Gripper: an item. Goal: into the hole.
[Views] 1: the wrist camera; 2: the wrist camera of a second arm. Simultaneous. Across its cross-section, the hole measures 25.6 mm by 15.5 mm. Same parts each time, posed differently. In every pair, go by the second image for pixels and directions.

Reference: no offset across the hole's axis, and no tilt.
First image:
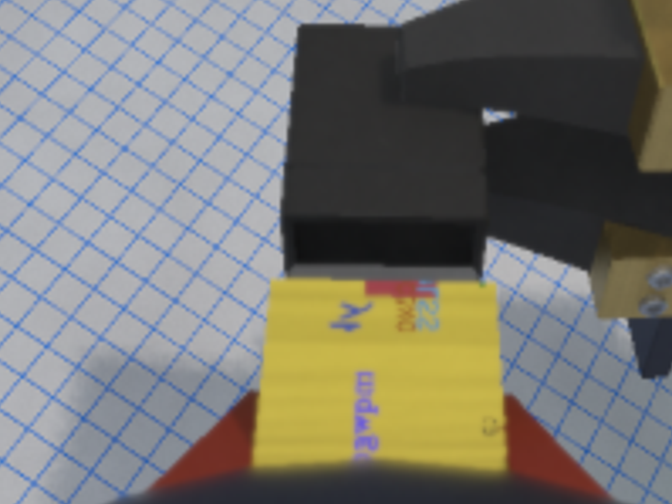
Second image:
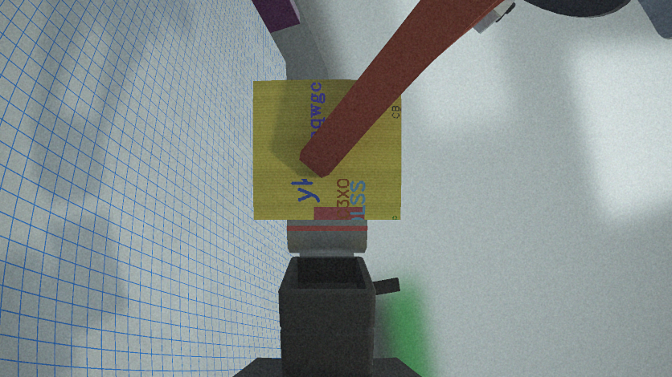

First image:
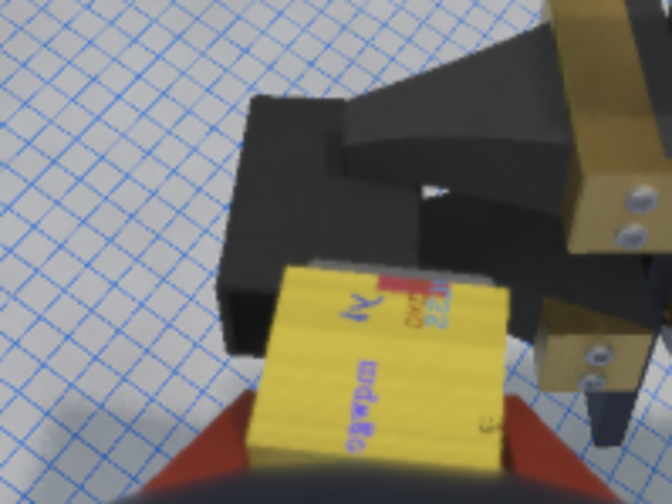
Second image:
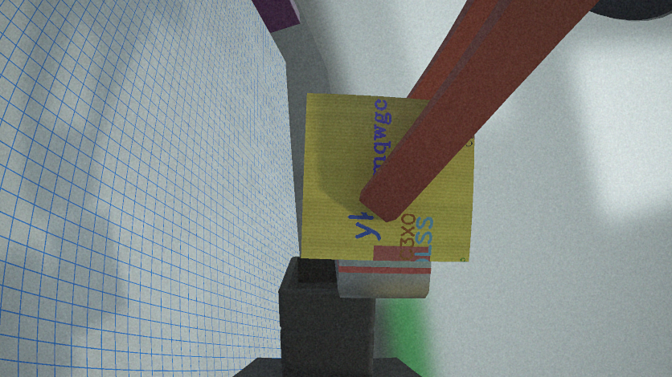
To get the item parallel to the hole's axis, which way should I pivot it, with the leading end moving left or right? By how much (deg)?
1.8 degrees right

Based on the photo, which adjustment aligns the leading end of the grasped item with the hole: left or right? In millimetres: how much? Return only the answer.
10.1 mm left

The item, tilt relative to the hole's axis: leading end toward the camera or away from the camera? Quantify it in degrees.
3.9 degrees toward

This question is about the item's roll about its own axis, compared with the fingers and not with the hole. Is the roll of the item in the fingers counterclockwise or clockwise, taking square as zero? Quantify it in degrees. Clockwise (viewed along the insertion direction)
0.2 degrees clockwise

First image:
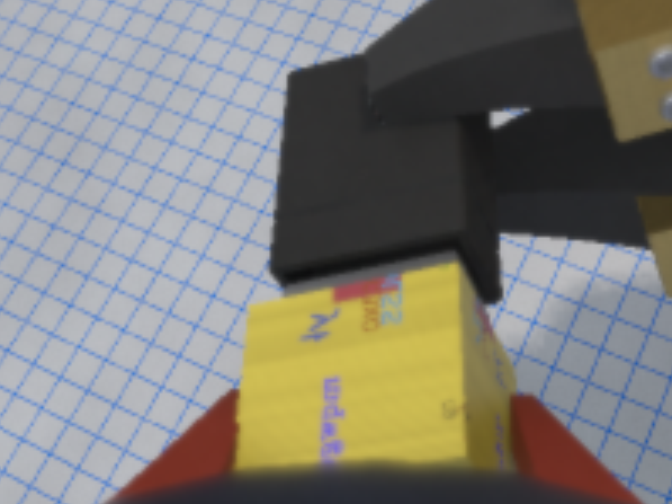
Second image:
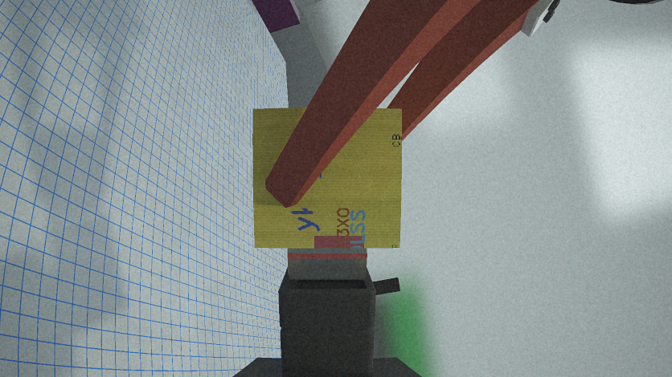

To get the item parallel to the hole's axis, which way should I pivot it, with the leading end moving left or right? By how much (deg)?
0.0 degrees

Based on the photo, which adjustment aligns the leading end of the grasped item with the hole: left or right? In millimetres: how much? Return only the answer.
0.0 mm

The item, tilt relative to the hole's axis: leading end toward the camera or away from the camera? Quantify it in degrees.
0.4 degrees away

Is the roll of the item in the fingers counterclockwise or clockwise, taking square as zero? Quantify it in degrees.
20.6 degrees counterclockwise
